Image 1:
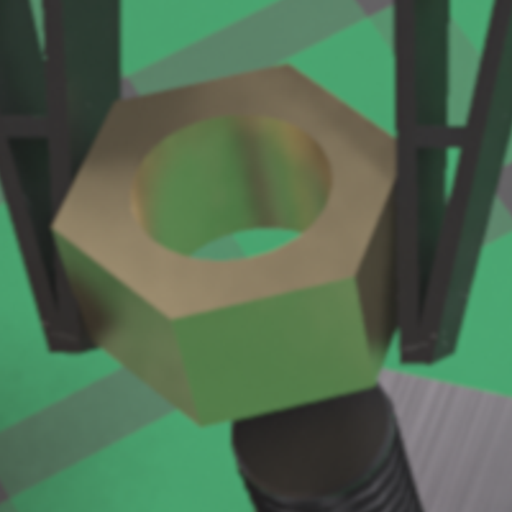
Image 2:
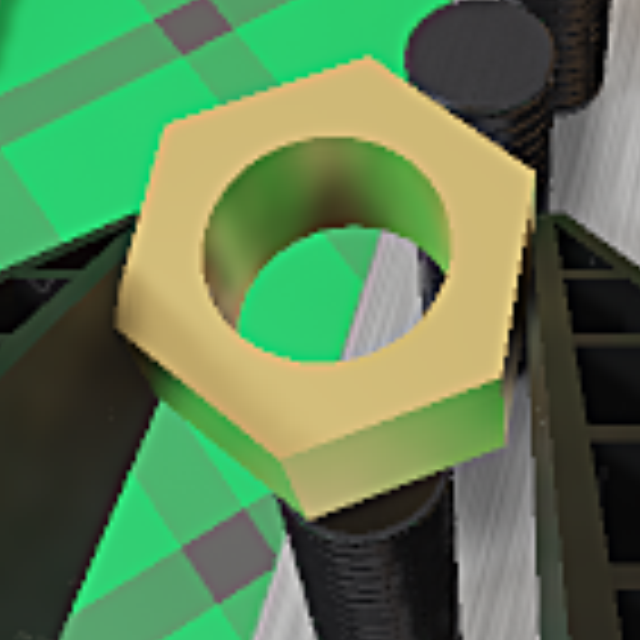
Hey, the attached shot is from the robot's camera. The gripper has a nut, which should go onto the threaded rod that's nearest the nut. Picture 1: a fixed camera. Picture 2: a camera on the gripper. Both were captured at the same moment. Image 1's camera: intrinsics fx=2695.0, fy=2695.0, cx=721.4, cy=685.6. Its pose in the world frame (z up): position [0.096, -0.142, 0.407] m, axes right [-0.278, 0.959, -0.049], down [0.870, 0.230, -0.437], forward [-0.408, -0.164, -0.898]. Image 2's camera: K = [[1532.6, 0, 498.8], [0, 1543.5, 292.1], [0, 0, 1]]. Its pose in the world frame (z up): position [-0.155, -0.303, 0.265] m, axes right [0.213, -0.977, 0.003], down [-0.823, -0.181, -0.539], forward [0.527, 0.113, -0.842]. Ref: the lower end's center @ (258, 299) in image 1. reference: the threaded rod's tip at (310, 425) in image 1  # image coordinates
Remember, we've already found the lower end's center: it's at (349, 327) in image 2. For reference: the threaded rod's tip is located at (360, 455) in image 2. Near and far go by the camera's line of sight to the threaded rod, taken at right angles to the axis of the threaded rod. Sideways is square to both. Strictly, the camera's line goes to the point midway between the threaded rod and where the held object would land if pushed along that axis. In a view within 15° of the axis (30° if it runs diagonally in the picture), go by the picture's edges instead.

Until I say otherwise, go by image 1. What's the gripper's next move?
Swing the nut's top 5 degrees to the left and 7 degrees nearer to the camera, pivoting on its lower end. Shift the nut 1.0 mm to the right. Then guide it straight on.
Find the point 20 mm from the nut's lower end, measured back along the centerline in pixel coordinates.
(232, 188)
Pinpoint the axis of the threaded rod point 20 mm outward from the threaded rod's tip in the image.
(282, 346)
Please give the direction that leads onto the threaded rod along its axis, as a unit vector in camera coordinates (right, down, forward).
[0.05, 0.44, 0.90]
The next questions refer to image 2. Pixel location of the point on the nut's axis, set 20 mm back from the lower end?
(327, 247)
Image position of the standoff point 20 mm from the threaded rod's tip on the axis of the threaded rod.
(348, 377)
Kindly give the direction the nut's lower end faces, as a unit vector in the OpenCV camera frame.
[0.02, 0.41, 0.91]
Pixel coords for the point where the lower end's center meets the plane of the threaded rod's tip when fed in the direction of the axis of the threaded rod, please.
(368, 454)
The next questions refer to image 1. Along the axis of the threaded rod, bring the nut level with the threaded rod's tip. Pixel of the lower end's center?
(303, 425)
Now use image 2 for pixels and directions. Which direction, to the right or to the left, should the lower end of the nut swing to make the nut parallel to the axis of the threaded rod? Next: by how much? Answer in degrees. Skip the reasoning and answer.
left, 3 degrees
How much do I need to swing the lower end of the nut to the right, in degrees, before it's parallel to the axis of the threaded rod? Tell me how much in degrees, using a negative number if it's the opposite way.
-3
